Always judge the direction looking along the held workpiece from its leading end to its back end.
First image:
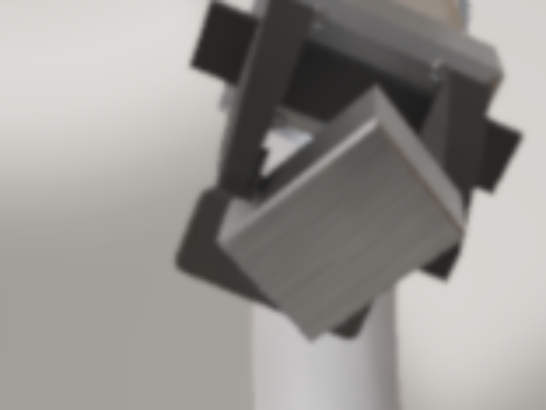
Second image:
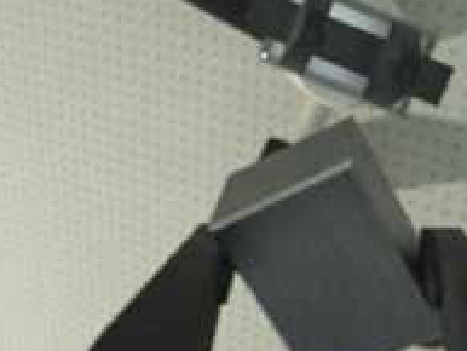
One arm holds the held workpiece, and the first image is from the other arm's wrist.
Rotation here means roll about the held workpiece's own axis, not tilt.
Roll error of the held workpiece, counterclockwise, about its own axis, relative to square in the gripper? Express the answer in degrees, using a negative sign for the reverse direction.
-29
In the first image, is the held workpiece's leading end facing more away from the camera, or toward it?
Toward
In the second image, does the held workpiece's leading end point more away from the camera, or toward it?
Away
